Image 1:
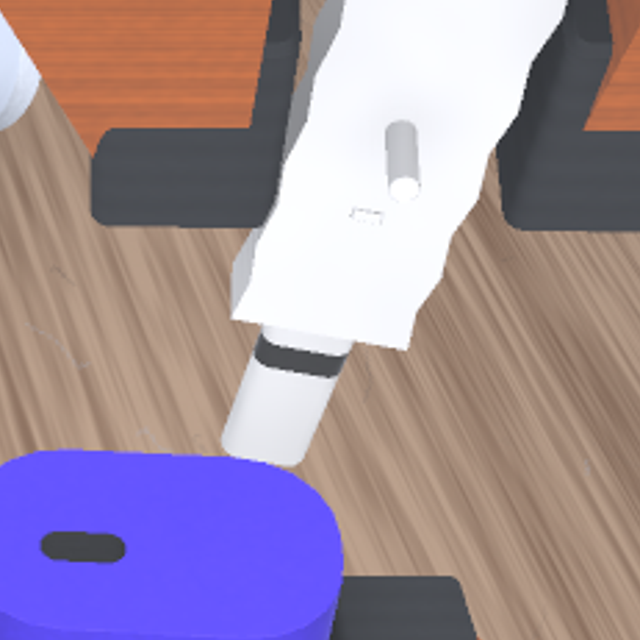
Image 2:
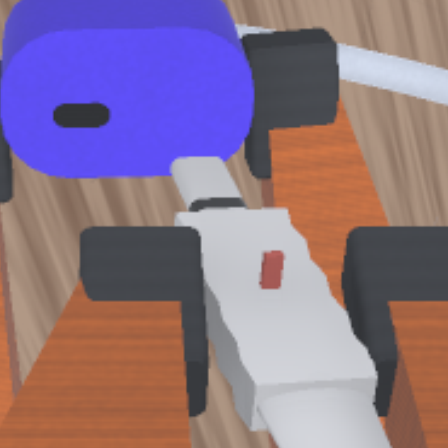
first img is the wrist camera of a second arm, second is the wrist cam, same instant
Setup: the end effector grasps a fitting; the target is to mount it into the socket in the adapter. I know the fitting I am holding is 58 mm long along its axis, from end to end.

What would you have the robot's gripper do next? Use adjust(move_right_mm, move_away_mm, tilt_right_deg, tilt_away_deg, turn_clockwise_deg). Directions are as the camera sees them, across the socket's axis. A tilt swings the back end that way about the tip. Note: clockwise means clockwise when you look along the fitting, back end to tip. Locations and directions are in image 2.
adjust(-10.6, -2.4, -7, -4, -3)
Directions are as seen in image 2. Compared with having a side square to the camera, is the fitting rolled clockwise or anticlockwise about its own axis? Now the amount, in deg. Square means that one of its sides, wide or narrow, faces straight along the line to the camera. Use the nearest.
clockwise, 27°
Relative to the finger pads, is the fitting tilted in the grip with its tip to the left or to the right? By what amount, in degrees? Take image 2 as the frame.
left, 10°
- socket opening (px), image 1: [82, 546]
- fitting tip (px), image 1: [261, 449]
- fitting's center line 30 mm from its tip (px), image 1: [414, 67]
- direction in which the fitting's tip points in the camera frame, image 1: [-0.12, 0.64, 0.76]
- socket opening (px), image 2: [81, 115]
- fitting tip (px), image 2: [196, 166]
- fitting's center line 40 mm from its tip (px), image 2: [319, 414]
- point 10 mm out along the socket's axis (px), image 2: [84, 155]
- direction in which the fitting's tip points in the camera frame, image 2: [-0.19, -0.45, 0.87]
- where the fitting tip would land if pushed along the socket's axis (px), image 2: [186, 121]
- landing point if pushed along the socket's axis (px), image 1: [241, 564]
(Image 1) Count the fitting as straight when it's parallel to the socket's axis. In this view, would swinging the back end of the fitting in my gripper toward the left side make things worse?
No
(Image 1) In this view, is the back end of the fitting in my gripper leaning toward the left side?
No
